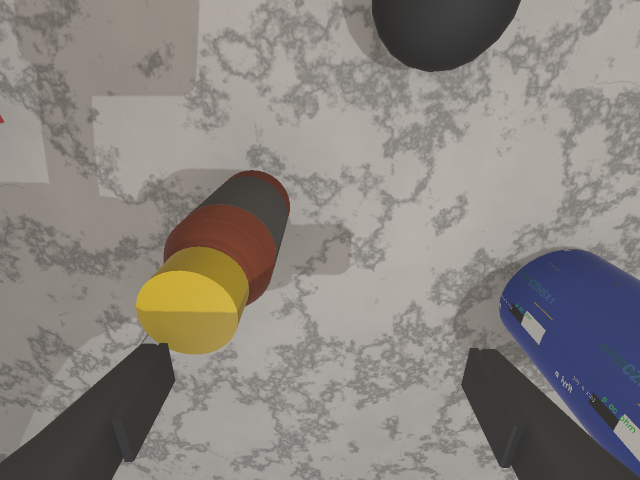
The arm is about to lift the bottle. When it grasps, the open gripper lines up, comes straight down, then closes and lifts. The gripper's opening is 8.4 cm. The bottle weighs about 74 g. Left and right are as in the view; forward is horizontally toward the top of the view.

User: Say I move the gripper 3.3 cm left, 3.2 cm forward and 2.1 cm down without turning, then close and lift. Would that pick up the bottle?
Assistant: No

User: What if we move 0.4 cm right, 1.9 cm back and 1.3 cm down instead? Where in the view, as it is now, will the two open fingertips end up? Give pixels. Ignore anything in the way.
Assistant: [210, 377] and [453, 381]

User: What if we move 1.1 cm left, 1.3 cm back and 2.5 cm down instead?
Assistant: [178, 338] and [403, 341]
